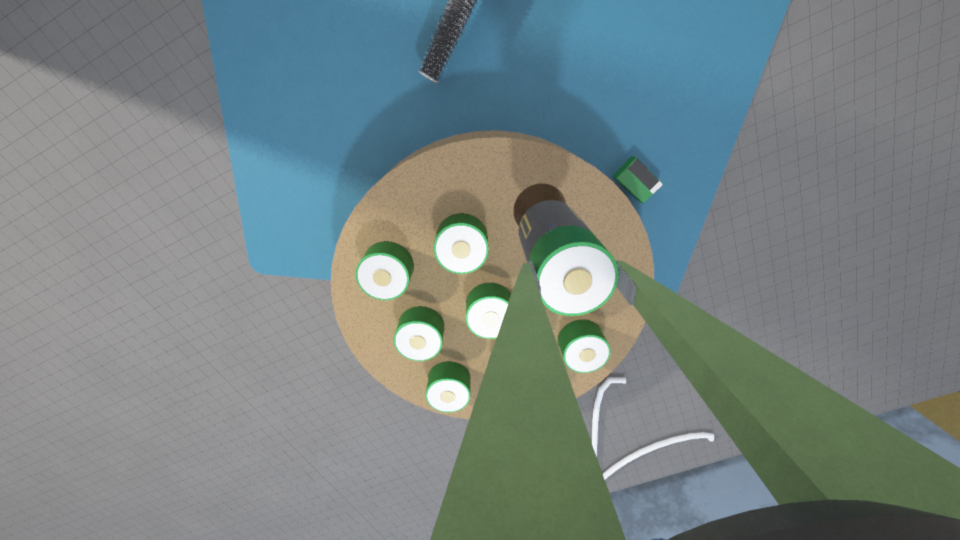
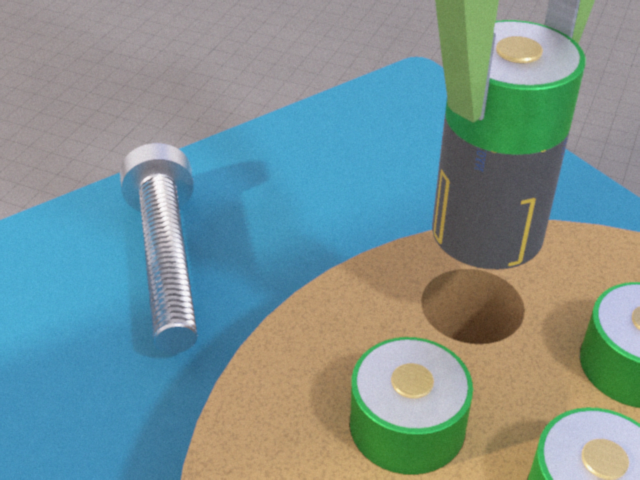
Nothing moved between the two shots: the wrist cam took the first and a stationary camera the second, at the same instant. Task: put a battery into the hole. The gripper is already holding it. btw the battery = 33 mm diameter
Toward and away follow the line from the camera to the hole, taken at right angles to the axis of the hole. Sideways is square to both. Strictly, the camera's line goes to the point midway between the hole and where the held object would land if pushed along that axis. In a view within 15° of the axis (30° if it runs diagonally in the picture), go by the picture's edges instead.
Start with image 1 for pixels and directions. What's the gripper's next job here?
Move the battery 1.2 mm right and 0.7 mm toward the camera. Then guide it straight in.
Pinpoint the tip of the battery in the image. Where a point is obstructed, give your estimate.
(548, 229)
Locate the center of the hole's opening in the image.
(539, 210)
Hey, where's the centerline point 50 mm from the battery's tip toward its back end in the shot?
(570, 269)
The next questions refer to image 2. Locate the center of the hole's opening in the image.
(472, 305)
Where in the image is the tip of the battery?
(487, 231)
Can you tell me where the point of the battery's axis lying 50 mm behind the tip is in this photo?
(512, 88)
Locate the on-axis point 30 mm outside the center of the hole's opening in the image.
(484, 237)
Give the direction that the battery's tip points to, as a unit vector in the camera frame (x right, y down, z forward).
[0.00, 0.73, 0.68]
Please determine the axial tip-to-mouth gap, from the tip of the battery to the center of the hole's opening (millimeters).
33.4 mm
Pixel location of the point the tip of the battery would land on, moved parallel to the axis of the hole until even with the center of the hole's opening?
(474, 308)
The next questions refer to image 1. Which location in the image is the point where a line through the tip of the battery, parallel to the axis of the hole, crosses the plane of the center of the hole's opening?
(538, 211)
